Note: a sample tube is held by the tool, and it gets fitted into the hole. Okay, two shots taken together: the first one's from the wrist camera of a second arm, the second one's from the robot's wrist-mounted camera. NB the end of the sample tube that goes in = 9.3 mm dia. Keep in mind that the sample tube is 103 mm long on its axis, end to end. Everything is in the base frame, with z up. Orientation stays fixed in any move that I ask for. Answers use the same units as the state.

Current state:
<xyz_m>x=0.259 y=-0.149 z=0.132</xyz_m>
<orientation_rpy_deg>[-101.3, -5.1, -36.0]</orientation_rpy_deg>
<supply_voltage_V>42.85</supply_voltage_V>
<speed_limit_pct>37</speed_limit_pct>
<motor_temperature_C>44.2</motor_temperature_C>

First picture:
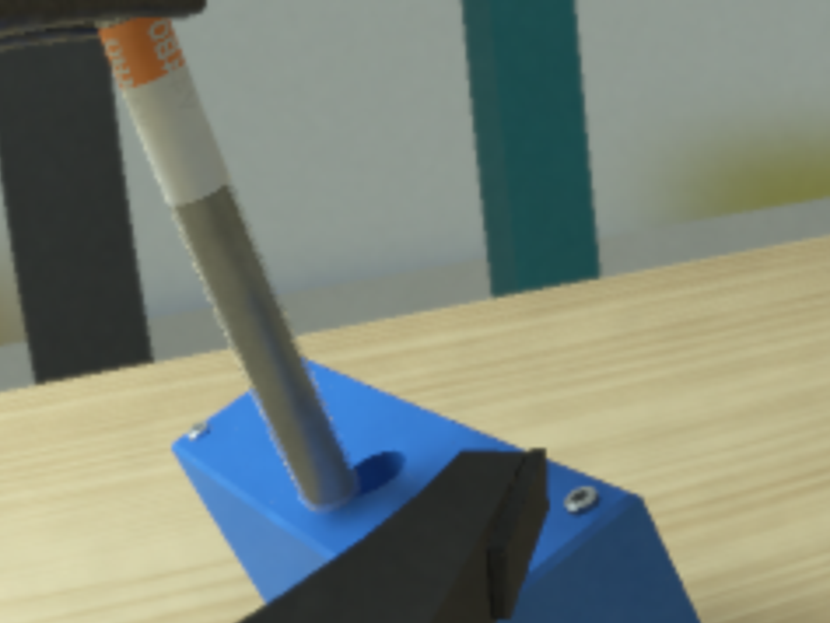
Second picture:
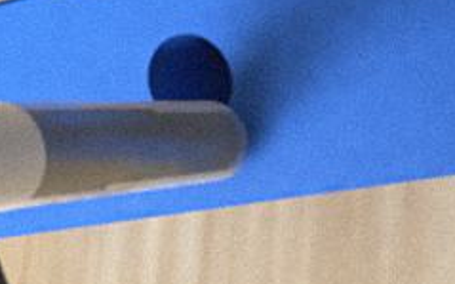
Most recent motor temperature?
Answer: 44.2 C
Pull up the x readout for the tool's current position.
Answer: 0.259 m
